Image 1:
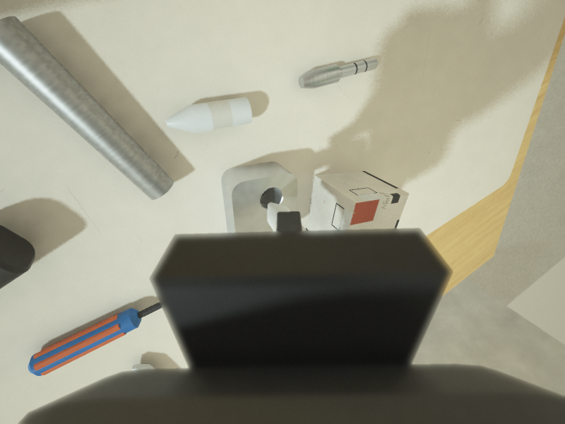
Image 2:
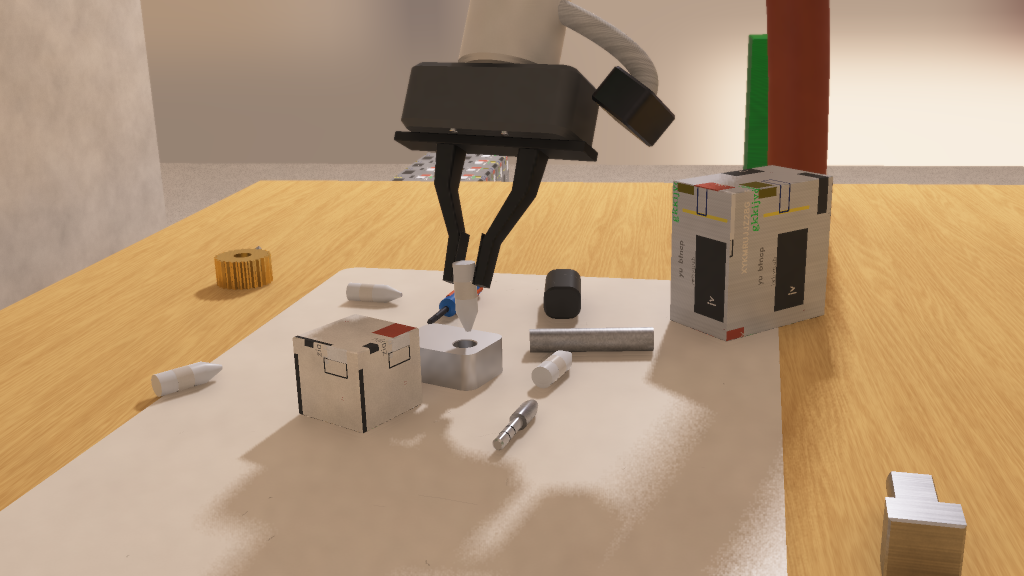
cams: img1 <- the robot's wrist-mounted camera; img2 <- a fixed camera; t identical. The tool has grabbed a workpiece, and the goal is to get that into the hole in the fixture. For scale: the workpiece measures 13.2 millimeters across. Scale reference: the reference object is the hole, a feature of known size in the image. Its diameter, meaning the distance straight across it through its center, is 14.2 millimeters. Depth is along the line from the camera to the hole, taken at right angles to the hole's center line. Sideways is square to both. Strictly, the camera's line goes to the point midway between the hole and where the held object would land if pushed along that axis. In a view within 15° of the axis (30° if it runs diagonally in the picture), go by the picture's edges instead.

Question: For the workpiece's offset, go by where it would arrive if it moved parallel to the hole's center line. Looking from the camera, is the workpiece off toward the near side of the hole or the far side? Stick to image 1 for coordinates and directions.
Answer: Near side
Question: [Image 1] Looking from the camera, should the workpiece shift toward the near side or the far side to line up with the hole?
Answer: Far side
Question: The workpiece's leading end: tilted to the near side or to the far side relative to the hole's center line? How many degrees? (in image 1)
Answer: 1° to the near side
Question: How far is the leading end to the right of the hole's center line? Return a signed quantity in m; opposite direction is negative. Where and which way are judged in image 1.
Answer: -0.0029
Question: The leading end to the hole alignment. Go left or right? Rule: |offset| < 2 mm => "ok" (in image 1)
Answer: Right
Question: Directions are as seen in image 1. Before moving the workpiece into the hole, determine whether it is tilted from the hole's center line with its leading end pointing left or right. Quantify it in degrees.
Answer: 4° right
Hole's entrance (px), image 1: (271, 198)
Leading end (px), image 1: (270, 204)
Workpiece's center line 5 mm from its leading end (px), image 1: (273, 209)
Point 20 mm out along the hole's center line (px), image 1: (287, 214)
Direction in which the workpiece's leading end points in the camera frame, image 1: [-0.41, -0.53, 0.75]
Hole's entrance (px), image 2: (464, 343)
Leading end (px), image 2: (468, 331)
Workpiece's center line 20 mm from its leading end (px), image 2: (466, 298)
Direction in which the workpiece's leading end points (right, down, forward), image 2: [0.05, 0.97, 0.23]
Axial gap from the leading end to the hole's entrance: 0.0067 m
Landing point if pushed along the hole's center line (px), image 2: (468, 341)
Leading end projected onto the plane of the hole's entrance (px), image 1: (265, 199)
